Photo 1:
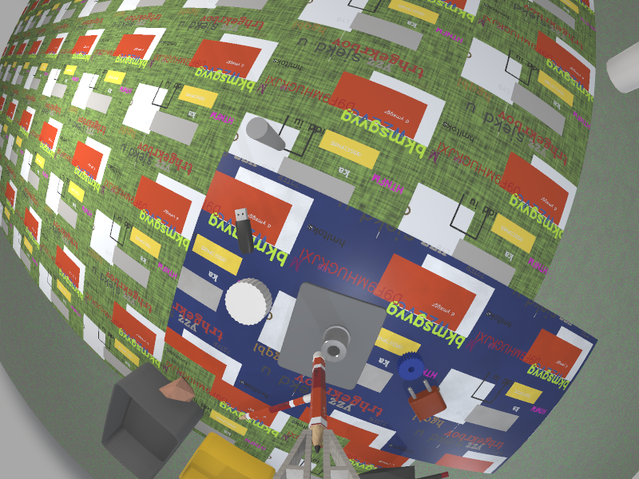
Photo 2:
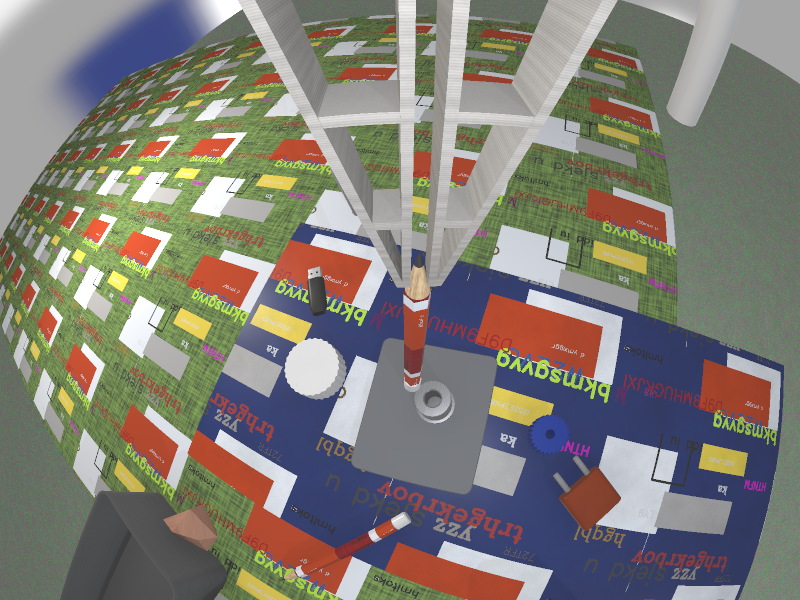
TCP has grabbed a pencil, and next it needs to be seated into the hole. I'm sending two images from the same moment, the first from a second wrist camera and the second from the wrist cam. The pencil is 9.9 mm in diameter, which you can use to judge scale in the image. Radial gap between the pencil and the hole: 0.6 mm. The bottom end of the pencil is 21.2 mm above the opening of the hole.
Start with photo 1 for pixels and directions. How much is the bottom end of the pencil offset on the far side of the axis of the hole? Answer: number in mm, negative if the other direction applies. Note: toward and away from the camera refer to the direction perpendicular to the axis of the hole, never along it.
-3.7
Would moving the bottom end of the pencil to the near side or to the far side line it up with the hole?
far side
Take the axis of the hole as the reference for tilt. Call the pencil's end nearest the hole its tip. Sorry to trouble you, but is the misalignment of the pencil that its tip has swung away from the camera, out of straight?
Yes
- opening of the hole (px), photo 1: [333, 351]
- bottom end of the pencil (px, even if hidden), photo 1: [318, 356]
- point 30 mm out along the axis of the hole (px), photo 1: [329, 368]
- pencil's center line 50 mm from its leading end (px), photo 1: [318, 383]
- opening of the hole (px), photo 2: [432, 398]
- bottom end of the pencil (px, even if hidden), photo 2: [412, 384]
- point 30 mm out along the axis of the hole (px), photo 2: [428, 390]
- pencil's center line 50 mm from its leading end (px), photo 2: [414, 352]
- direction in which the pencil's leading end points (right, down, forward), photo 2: [0.01, 0.53, 0.85]
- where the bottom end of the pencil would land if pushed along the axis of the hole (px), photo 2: [416, 390]
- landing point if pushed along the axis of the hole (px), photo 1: [322, 345]
